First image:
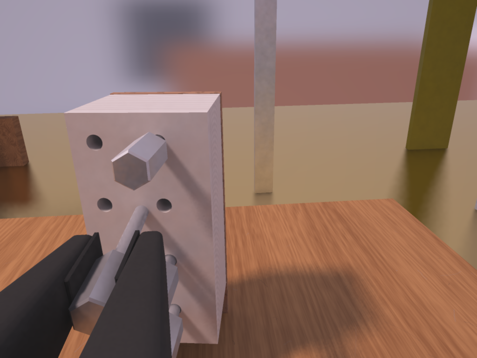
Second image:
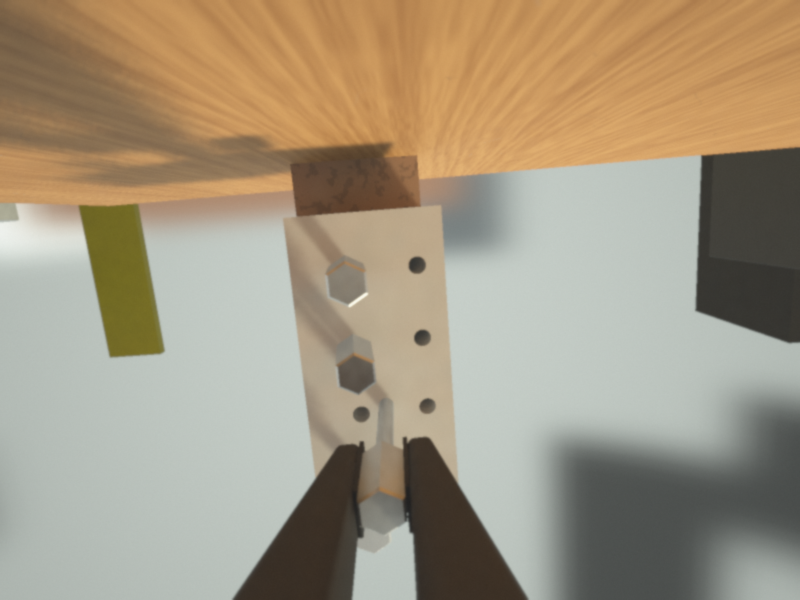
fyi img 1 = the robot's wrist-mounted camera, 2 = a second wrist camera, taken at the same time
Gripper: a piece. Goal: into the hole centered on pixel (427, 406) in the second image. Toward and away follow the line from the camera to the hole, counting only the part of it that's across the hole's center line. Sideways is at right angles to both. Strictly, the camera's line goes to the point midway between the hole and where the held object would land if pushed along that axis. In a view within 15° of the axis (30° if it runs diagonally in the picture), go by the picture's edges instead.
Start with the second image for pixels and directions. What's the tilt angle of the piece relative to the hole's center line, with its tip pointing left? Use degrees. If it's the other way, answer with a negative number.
-6
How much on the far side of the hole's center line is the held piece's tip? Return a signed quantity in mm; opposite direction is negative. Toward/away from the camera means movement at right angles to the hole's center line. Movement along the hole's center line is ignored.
-5
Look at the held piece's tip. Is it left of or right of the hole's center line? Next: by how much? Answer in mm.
12 mm left
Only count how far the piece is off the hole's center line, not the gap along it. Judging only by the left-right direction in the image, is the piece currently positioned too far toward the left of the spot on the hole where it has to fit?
Yes
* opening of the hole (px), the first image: x=104, y=204
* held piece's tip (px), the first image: x=141, y=211
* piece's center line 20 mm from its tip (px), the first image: x=127, y=243
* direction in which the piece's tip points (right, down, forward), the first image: [-0.05, -0.36, 0.93]
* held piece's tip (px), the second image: x=386, y=405
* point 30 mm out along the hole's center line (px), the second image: x=449, y=457
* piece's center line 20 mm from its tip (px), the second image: x=385, y=437
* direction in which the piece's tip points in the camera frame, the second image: [-0.01, -0.18, 0.98]
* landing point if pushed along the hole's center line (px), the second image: x=386, y=404
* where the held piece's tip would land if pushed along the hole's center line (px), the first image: x=142, y=211
